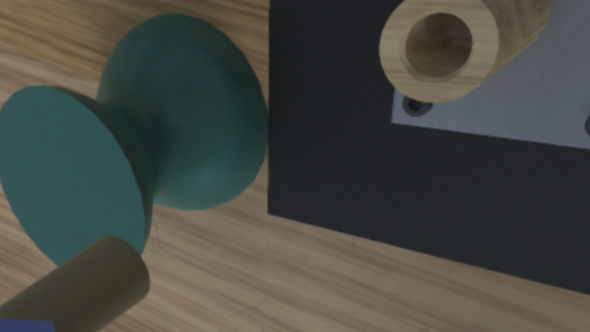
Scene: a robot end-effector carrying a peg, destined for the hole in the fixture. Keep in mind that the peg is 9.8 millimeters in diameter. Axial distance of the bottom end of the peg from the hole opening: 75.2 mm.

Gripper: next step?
It's lined up and straight, so slide it straight in.

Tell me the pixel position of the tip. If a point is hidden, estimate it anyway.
(121, 269)

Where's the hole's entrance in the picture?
(435, 47)

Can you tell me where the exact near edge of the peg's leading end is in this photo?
(140, 255)

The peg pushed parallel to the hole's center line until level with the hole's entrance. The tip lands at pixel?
(435, 47)

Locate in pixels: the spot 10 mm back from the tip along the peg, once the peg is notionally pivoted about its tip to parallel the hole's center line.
(66, 307)

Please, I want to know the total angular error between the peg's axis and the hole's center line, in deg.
0
